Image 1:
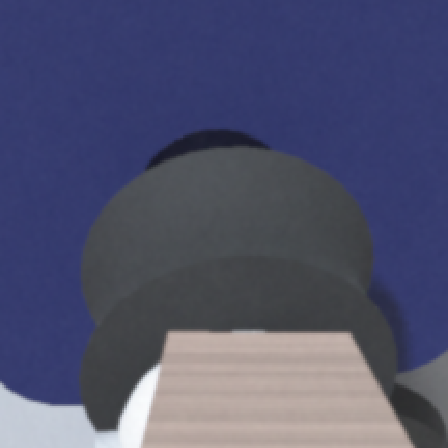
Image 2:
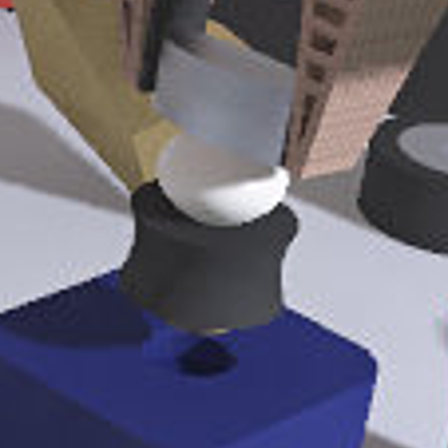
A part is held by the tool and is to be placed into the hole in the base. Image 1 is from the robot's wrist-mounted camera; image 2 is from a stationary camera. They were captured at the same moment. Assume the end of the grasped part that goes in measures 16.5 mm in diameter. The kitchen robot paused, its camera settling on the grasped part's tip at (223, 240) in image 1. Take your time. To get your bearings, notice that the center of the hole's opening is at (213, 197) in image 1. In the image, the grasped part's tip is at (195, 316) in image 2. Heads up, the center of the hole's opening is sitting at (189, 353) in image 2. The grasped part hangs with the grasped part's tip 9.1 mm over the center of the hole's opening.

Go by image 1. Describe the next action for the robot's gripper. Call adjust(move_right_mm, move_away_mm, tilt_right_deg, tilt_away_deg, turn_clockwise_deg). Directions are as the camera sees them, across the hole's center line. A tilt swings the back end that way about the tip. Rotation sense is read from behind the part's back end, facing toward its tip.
adjust(-0.7, 0.4, 0, 0, 0)
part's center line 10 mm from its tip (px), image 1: (229, 295)
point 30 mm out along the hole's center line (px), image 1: (231, 364)
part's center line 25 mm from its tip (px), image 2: (215, 209)
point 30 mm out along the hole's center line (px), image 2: (211, 225)
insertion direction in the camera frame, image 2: [-0.07, 0.90, 0.43]
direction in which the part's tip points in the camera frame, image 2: [-0.07, 0.90, 0.42]
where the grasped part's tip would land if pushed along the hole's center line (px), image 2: (188, 354)
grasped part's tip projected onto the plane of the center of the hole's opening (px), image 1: (218, 193)
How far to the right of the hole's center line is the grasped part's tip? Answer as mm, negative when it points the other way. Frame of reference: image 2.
0
